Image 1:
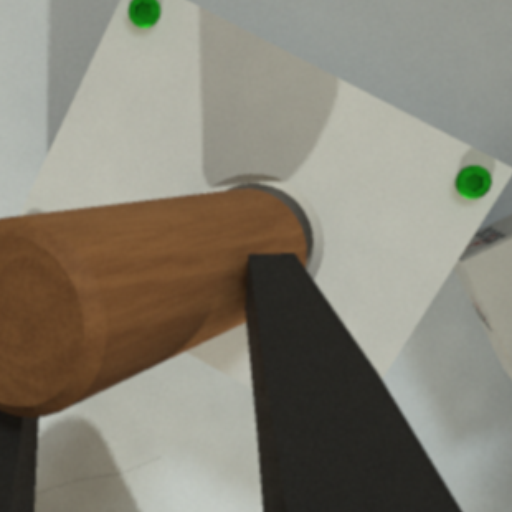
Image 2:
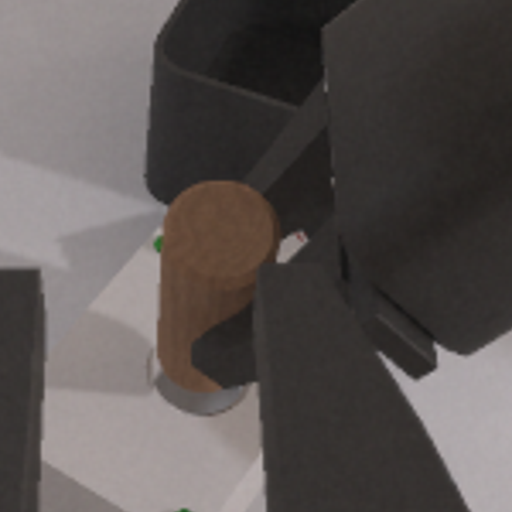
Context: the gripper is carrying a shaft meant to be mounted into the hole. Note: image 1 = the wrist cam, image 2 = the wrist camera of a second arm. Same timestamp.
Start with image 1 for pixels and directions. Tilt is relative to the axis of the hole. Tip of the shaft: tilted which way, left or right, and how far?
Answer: 17° to the right
